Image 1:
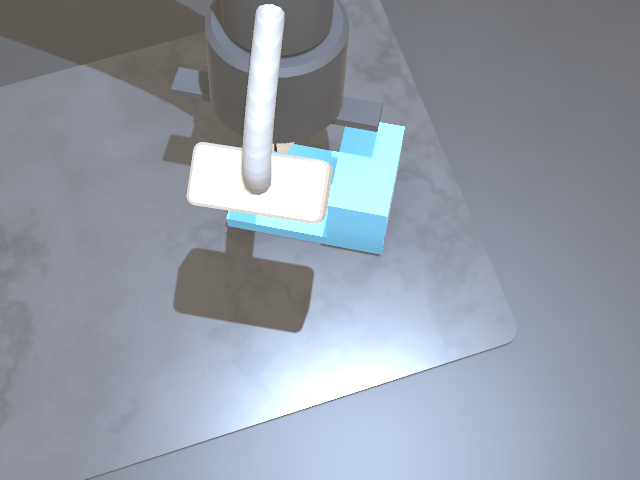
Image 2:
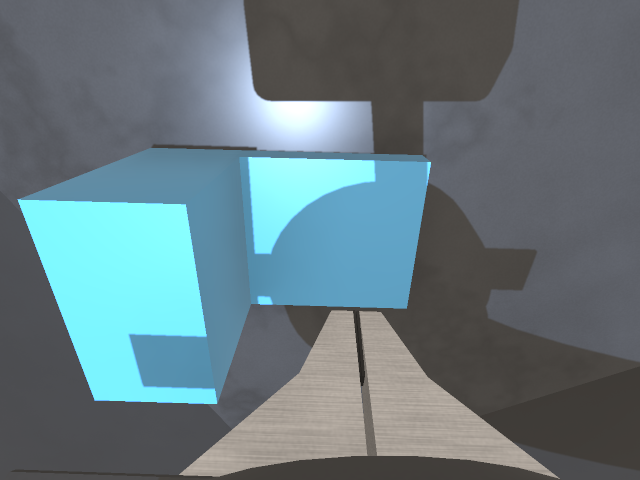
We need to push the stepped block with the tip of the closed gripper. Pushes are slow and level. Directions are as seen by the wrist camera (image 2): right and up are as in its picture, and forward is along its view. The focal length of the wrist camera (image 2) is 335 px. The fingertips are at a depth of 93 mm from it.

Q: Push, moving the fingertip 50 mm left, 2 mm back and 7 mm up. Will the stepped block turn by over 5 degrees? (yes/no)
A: no

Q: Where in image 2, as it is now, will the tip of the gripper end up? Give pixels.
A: (171, 291)

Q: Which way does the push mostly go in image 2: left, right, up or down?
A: left

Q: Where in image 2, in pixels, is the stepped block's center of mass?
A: (225, 252)

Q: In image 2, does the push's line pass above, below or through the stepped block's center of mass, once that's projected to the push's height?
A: Through it
